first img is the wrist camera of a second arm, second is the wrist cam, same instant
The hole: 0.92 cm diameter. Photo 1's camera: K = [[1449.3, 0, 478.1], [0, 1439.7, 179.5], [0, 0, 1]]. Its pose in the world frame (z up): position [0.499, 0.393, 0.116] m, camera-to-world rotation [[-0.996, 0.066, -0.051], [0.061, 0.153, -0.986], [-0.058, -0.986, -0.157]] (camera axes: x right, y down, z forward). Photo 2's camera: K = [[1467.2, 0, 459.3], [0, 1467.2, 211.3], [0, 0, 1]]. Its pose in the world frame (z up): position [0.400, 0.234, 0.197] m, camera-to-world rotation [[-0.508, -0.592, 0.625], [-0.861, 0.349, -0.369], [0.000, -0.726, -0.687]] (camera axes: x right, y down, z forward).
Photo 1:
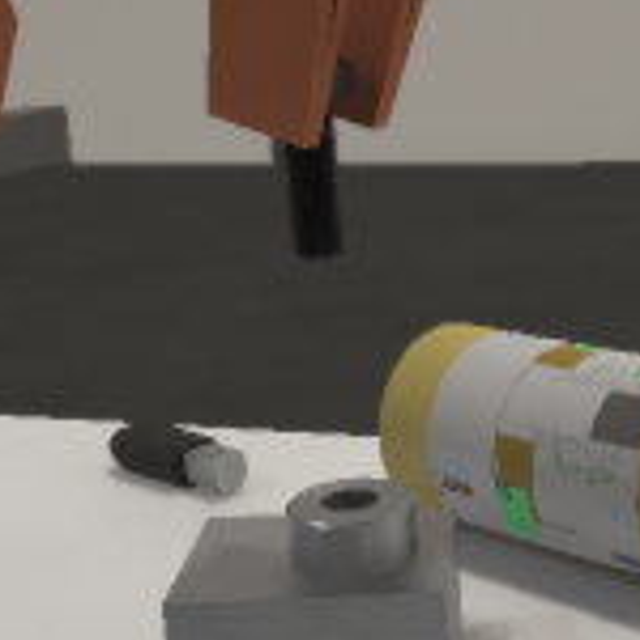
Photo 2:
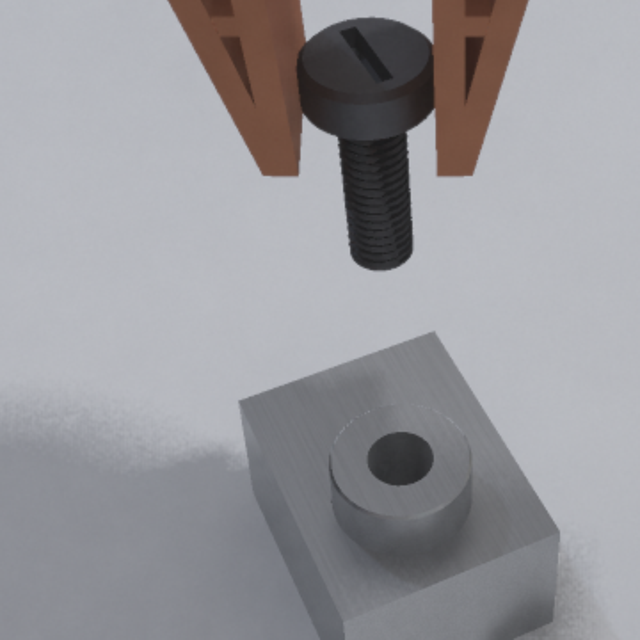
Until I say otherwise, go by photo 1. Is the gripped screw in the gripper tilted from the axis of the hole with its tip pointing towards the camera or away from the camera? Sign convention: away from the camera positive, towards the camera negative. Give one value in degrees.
1
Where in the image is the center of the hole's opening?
(350, 499)
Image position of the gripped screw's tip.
(318, 255)
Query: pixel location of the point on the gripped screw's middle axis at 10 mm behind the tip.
(312, 190)
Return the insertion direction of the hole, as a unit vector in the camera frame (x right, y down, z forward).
[0.06, 0.99, 0.16]
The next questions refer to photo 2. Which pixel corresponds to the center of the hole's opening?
(400, 458)
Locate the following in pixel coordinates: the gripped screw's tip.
(381, 249)
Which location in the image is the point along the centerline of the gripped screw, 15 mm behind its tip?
(374, 155)
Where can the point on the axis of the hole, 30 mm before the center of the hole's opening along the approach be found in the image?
(393, 311)
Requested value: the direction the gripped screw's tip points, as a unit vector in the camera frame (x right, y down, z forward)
[0.02, 0.73, 0.68]
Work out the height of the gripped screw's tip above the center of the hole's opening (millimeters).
39.2
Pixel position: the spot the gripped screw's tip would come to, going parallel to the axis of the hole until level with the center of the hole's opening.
(392, 449)
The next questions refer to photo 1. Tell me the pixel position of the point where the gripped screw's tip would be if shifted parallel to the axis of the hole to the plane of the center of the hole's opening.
(337, 501)
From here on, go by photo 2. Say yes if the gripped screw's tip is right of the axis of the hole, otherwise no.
no
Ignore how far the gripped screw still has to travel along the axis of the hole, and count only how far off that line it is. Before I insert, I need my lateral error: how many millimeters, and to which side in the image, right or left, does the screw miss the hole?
1.1 mm, left
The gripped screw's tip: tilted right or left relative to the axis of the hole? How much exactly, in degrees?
1 degree right
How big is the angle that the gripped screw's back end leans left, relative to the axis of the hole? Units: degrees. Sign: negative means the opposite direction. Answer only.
1
